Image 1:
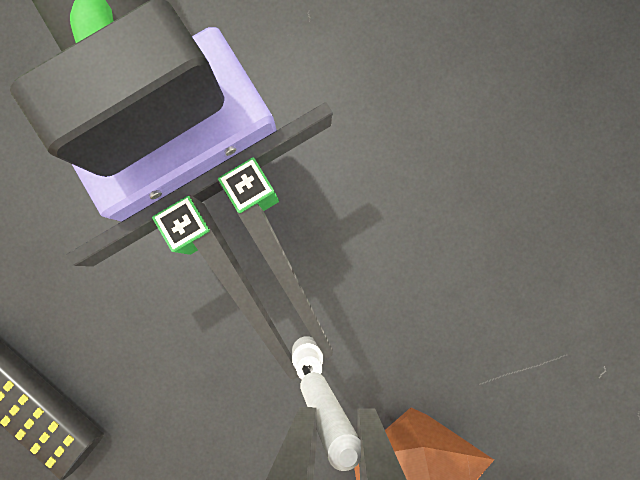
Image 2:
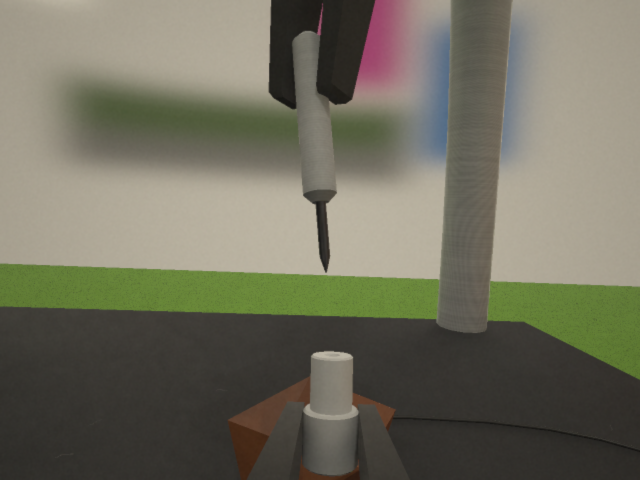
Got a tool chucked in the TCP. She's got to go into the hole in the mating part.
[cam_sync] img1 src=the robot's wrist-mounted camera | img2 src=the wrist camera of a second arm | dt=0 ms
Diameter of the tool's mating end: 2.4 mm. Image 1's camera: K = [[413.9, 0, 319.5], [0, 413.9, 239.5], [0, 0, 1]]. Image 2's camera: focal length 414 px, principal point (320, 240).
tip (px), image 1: (303, 365)
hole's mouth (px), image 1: (309, 369)
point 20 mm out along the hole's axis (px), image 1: (312, 390)
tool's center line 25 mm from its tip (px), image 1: (318, 395)
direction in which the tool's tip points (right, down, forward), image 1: [-0.20, -0.03, 0.98]
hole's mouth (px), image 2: (332, 354)
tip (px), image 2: (326, 272)
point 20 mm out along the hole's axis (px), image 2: (334, 267)
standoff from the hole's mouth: 18.7 mm
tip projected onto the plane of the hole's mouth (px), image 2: (324, 361)
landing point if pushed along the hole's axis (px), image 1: (301, 348)
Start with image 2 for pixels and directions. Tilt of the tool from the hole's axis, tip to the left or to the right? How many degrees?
6 deg right
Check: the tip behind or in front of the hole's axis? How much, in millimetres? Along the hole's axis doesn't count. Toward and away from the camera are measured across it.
8.2 mm in front
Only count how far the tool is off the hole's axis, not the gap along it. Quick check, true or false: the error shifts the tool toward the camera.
True
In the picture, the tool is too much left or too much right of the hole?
Too much left
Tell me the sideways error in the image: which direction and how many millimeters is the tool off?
Left, 1.8 mm
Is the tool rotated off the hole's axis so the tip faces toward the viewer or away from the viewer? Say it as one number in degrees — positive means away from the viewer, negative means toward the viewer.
-4
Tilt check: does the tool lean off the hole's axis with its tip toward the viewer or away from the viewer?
toward
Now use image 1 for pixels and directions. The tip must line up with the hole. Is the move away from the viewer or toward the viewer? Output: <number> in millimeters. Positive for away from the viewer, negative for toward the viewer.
8.2
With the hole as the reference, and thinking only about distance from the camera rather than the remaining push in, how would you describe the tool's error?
Closer to the camera than the target
